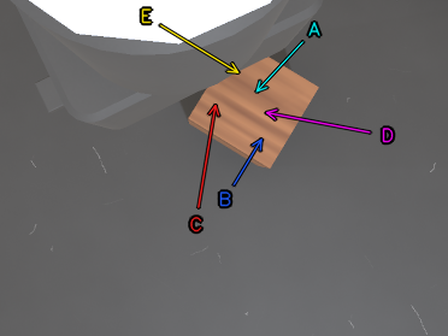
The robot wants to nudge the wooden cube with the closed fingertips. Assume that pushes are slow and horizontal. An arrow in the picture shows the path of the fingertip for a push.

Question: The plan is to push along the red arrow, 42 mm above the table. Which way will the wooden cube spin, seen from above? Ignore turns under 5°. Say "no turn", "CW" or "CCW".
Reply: CW
